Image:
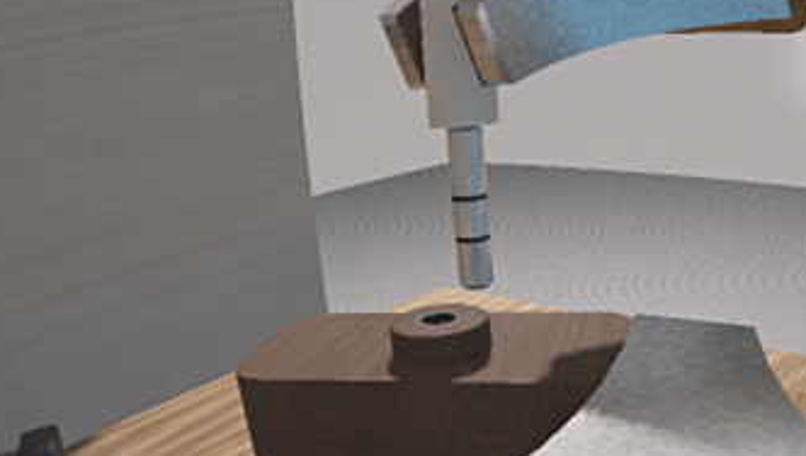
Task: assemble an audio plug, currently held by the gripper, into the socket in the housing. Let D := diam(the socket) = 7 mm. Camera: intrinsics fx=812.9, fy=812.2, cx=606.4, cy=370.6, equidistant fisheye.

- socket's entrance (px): (438, 318)
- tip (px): (477, 286)
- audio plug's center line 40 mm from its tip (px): (460, 67)
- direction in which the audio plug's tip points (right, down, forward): [0.04, 0.92, 0.39]
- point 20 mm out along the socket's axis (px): (428, 221)
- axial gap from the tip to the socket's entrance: 9 mm
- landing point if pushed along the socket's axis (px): (481, 332)
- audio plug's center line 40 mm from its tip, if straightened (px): (460, 67)
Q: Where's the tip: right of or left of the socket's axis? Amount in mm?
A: right, 8 mm
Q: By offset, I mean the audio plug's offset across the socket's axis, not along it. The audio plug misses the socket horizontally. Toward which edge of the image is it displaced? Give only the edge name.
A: right
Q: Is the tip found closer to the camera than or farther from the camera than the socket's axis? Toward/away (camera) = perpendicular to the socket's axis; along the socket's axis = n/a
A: closer
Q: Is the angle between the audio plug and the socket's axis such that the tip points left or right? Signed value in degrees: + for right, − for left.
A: 0
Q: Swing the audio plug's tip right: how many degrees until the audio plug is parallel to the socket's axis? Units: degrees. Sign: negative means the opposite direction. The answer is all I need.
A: 0
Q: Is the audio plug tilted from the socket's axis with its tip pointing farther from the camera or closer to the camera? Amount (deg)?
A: 0°
